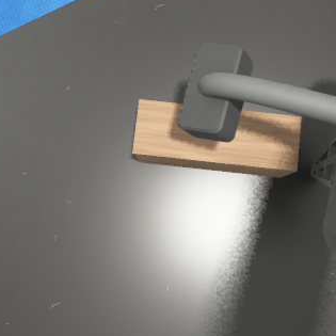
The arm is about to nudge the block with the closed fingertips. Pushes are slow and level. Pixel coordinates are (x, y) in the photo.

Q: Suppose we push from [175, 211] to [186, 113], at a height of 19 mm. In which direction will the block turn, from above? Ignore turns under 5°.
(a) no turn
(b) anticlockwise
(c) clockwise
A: c

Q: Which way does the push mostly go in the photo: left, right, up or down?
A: up
